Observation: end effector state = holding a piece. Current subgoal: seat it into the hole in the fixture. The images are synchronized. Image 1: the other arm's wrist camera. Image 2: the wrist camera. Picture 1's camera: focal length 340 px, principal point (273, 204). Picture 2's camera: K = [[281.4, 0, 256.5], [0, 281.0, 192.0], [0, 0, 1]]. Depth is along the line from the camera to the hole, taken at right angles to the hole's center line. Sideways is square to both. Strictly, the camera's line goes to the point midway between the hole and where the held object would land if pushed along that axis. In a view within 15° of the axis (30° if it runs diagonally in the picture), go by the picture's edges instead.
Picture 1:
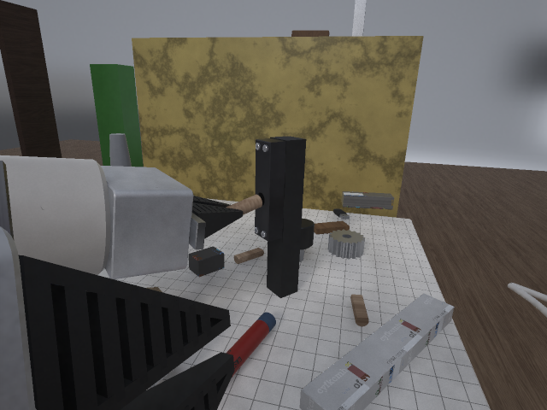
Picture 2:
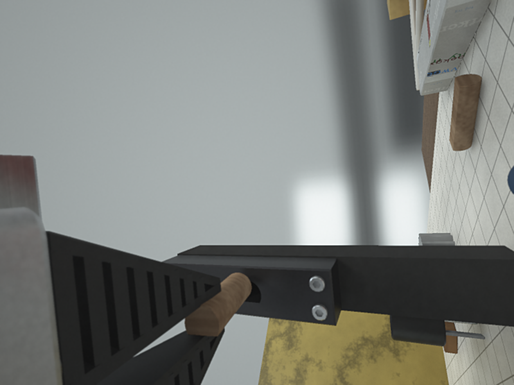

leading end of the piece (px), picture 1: (258, 200)
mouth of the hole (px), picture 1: (260, 199)
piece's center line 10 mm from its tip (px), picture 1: (248, 204)
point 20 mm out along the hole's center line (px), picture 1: (241, 202)
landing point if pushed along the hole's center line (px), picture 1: (264, 199)
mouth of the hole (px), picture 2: (248, 294)

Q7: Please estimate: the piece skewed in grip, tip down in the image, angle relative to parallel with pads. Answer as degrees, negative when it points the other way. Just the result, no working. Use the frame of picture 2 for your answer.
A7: 3
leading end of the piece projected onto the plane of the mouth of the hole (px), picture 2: (245, 281)

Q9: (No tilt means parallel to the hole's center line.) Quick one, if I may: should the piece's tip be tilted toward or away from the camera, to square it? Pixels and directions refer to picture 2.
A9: Toward
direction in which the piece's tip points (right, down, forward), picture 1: [0.77, -0.35, 0.53]
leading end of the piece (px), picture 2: (238, 286)
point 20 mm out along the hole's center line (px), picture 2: (224, 315)
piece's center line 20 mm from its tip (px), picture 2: (221, 304)

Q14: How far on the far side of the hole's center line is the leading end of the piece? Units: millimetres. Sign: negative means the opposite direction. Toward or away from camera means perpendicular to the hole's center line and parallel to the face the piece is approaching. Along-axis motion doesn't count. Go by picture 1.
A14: -5.7

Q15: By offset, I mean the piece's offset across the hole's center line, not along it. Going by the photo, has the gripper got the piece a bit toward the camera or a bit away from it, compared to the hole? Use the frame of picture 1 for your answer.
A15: A bit toward the camera, 5.7 mm.
